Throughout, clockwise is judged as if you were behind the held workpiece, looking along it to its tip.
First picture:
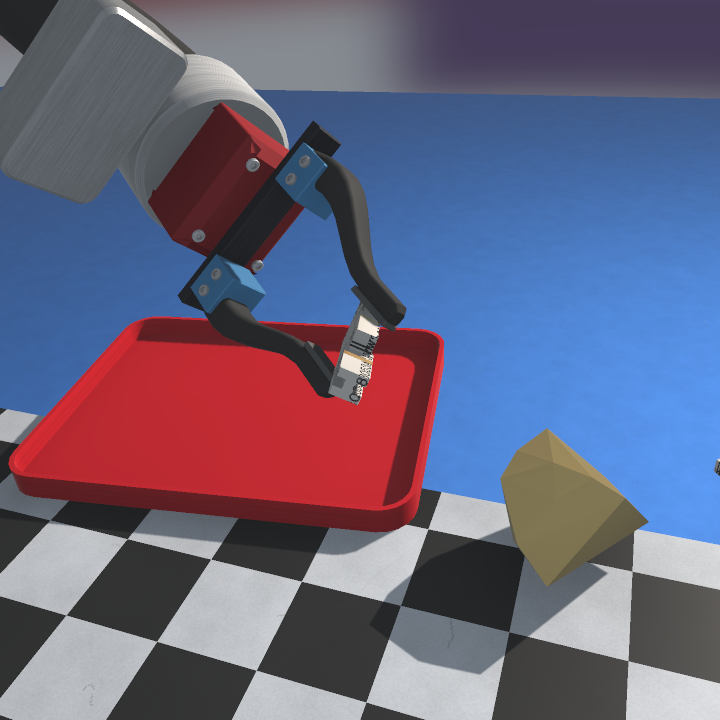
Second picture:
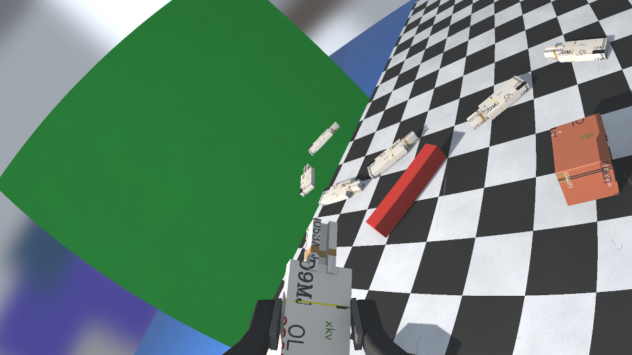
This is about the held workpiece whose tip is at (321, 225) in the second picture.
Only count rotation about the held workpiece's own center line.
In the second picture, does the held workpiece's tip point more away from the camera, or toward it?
Away
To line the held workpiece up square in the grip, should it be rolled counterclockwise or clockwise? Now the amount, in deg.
Counterclockwise, 17 degrees
